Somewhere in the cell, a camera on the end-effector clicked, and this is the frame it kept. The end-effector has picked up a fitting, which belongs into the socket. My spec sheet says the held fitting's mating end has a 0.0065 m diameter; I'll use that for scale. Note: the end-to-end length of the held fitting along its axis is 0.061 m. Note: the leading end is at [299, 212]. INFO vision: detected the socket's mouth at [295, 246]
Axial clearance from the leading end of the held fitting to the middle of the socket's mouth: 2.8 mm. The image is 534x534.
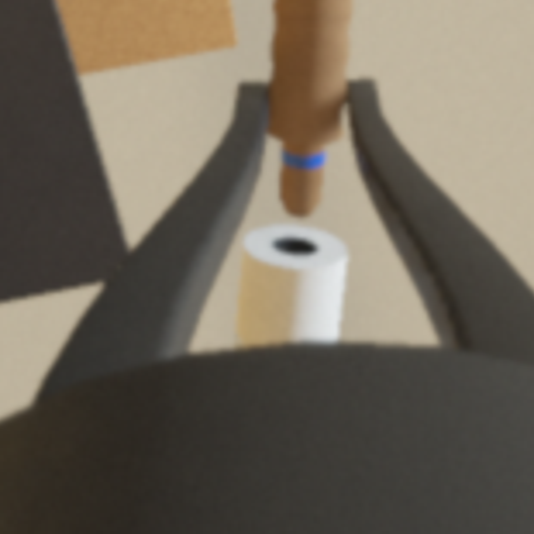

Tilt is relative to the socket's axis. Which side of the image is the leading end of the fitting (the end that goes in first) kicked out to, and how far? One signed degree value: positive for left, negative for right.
-2°

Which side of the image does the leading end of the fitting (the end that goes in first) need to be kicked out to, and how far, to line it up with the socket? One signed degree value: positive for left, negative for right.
2°

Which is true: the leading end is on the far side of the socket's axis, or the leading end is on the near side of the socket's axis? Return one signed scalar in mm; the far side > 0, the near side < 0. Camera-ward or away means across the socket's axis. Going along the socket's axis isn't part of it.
6.3

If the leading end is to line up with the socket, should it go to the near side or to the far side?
near side
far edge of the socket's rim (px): [296, 236]
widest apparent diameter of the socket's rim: 47 px
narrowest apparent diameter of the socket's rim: 19 px
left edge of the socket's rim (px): [271, 243]
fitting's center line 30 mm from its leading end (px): [312, 18]
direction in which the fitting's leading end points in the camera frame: [-0.06, 0.96, 0.27]
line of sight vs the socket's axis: 67°
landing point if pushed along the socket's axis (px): [297, 229]
